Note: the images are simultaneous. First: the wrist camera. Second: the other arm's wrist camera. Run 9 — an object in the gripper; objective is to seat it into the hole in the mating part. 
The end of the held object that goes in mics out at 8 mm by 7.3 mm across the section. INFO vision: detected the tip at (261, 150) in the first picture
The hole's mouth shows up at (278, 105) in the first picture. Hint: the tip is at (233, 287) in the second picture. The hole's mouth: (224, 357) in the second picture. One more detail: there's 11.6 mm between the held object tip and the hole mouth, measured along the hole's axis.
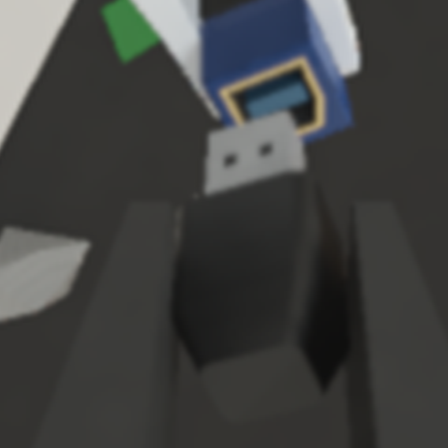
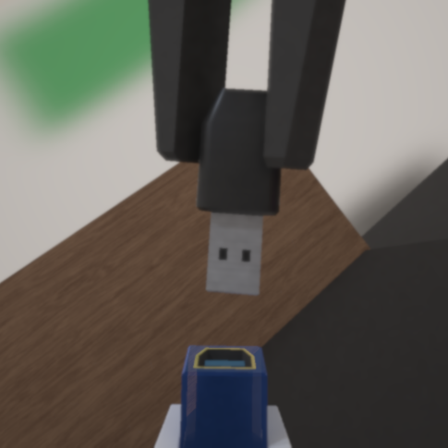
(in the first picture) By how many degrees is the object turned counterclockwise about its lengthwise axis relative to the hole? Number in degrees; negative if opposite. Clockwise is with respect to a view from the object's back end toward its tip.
-3

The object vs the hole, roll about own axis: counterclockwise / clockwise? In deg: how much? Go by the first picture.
Clockwise, 3°

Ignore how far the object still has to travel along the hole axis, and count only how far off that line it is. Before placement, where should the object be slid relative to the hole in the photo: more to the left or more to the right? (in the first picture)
It should be slid more to the right.

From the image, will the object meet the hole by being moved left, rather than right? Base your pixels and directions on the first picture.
No

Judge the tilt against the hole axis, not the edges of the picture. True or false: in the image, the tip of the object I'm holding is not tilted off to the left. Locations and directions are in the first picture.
True

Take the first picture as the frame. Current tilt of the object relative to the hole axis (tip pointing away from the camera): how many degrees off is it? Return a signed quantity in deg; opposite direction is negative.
1

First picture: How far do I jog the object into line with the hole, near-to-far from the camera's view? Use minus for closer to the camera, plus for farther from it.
+3 mm
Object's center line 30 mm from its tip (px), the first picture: (261, 373)
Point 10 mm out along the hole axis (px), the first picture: (284, 161)
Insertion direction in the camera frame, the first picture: [-0.06, -0.61, 0.79]
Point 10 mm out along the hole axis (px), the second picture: (225, 293)
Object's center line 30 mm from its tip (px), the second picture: (244, 100)
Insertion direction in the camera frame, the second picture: [-0.02, 0.99, -0.15]
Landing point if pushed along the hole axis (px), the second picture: (232, 366)
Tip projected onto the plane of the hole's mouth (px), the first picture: (255, 85)
